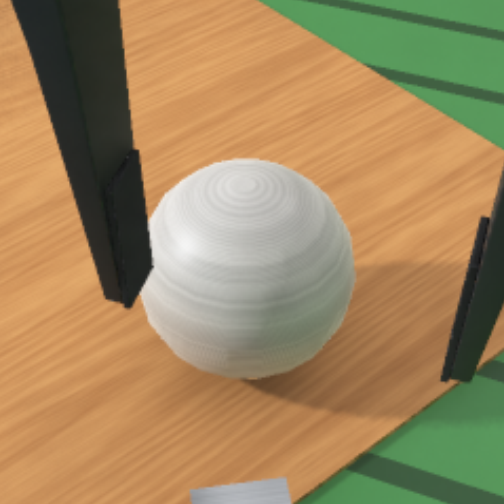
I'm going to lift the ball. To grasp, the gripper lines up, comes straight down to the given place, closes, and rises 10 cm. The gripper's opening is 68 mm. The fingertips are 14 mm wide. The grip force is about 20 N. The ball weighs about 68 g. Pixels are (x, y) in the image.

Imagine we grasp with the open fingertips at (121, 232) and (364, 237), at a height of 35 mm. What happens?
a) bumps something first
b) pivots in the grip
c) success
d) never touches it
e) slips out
c
